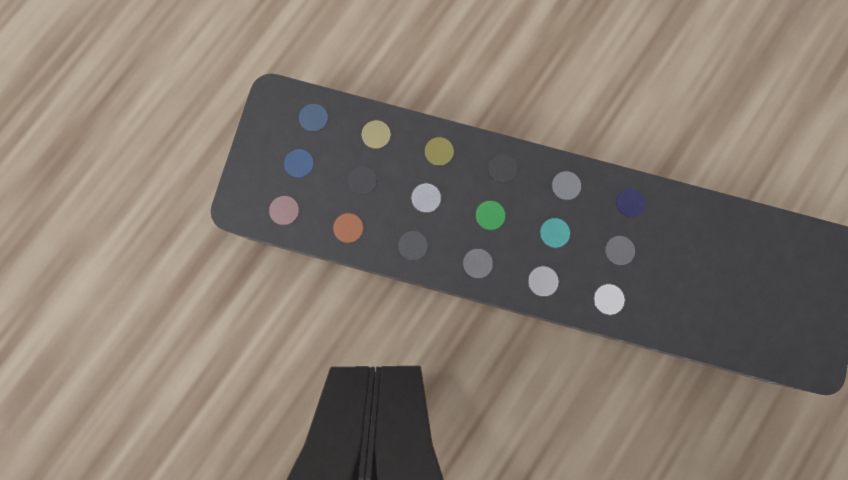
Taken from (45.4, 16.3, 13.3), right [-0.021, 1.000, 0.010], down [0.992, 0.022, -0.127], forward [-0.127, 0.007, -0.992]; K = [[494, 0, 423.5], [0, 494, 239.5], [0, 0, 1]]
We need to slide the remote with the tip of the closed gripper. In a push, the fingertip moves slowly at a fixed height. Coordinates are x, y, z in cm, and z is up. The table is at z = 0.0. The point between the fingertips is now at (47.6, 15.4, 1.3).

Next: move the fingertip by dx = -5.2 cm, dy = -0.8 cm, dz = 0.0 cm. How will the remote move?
It slides, and turns clockwise by about 20° (seen from above).

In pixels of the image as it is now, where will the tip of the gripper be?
(351, 180)

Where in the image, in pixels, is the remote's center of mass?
(531, 233)

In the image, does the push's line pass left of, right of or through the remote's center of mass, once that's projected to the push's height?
Left of it
